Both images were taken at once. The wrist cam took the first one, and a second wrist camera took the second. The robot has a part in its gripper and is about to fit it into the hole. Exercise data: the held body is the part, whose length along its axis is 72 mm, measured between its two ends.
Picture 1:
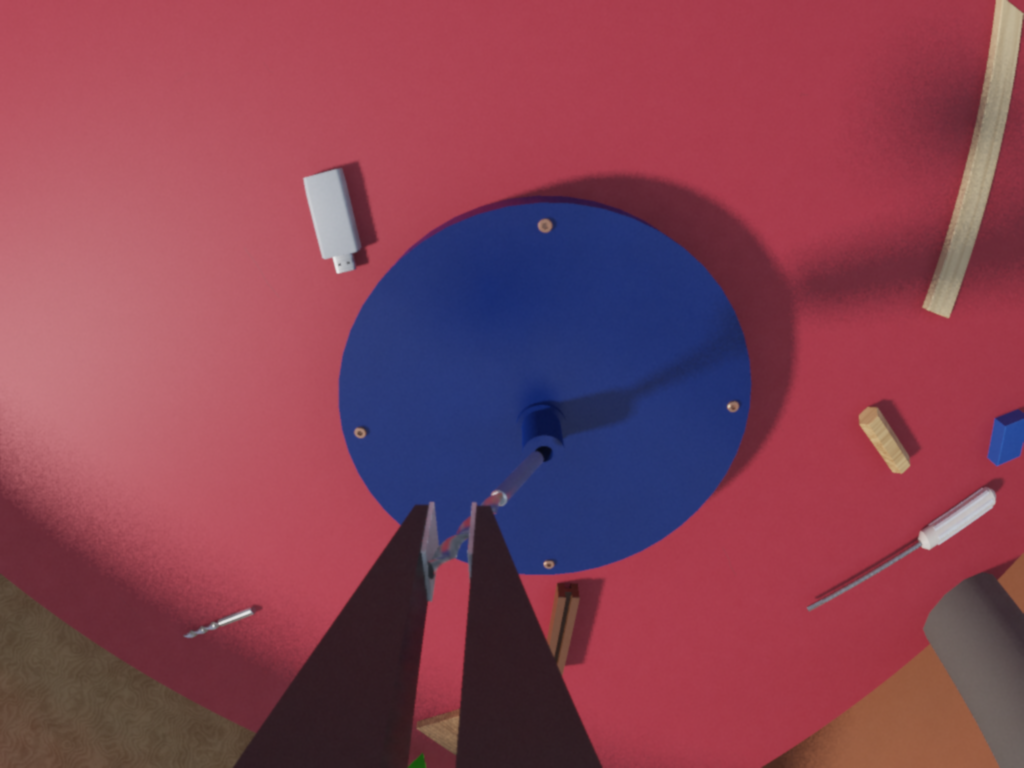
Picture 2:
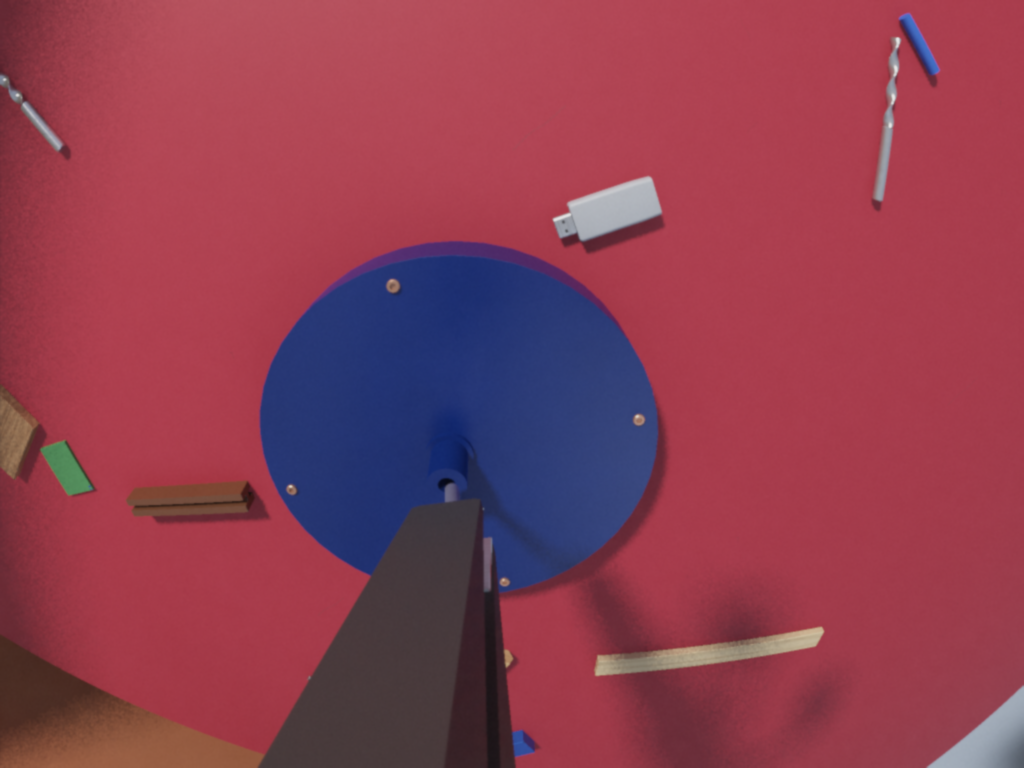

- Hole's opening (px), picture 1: (543, 453)
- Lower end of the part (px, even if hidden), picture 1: (536, 457)
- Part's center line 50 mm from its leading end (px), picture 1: (471, 527)
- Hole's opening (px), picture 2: (446, 485)
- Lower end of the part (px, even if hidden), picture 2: (451, 490)
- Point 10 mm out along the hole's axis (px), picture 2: (445, 502)
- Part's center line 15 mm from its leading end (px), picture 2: (452, 501)
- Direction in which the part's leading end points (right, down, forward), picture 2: [-0.11, -0.06, 0.99]
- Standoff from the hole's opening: 7 mm
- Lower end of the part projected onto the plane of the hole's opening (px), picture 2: (452, 478)
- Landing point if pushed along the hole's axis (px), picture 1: (536, 446)

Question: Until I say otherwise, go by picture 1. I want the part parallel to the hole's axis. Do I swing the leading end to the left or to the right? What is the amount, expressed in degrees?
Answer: Left, 21 degrees

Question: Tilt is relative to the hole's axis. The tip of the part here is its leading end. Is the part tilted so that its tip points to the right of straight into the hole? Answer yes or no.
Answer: yes

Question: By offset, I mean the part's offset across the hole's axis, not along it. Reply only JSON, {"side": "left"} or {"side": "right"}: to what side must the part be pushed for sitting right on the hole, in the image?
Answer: {"side": "right"}

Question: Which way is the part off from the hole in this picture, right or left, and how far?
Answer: Left, 2 mm

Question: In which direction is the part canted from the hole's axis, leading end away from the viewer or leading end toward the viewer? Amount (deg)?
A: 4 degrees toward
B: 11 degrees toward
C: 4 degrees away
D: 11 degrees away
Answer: D

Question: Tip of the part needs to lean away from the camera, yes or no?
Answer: No
